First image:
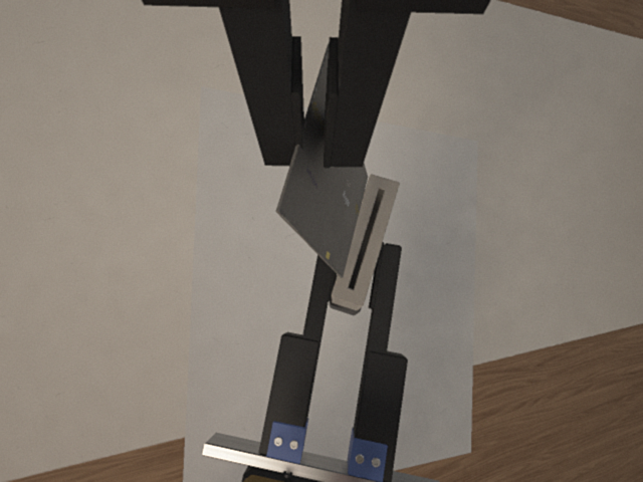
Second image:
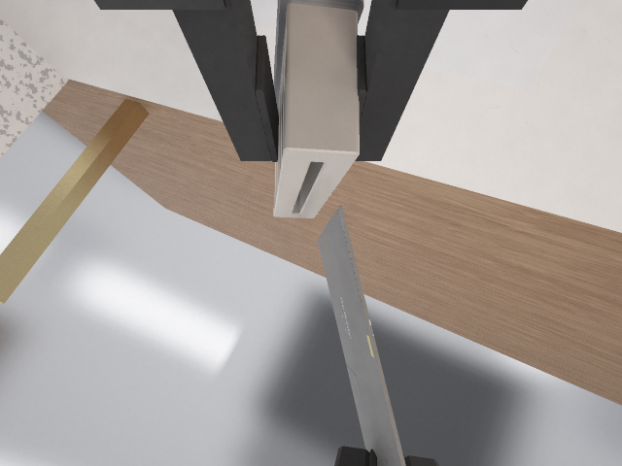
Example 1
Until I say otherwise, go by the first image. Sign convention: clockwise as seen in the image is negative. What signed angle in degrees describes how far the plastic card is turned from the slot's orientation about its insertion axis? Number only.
3.5
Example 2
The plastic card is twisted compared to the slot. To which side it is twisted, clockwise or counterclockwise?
Counterclockwise
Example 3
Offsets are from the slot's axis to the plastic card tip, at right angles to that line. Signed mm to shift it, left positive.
-7 mm
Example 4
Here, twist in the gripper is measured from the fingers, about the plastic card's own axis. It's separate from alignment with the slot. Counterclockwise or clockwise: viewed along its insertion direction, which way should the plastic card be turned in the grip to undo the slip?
It should be turned counterclockwise in the grip.
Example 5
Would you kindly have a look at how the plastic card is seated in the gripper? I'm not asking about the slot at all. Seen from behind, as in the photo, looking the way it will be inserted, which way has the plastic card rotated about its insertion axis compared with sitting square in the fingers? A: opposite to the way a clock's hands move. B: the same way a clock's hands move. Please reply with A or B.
B
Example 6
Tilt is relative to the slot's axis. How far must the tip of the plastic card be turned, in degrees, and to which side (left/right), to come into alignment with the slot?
13.3 degrees, left
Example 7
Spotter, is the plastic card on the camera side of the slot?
No
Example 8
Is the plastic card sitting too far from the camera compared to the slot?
Yes
